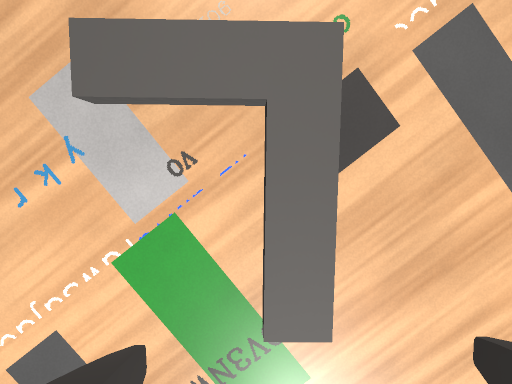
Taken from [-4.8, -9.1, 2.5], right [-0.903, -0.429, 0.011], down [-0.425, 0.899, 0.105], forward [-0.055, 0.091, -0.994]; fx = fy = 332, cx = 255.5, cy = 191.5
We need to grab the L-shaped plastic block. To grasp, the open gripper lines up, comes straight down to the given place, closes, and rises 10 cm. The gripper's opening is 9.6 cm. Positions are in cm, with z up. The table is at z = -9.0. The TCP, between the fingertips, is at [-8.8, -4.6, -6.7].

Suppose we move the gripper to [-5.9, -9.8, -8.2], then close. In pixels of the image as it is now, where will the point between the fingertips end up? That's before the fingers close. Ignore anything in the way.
[293, 149]

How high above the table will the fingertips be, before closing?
0.8 cm

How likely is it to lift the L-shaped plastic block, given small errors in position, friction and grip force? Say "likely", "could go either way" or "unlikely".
likely

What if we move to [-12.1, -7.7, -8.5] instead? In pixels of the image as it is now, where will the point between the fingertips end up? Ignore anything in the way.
[426, 284]
